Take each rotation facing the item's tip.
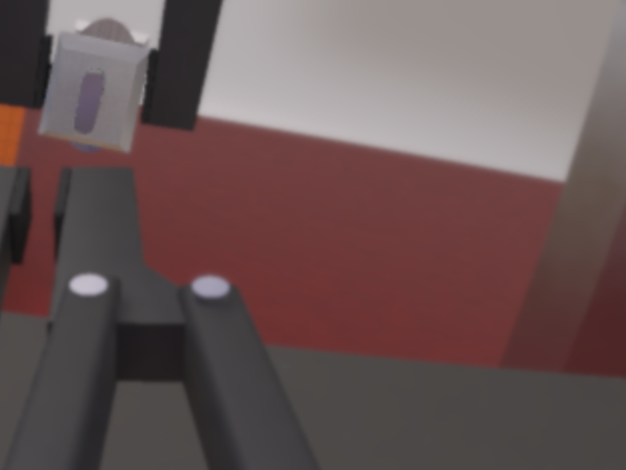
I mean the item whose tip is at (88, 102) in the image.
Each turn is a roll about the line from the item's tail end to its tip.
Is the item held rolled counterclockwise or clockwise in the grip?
clockwise

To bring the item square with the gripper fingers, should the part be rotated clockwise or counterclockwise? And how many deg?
counterclockwise, 4.1°
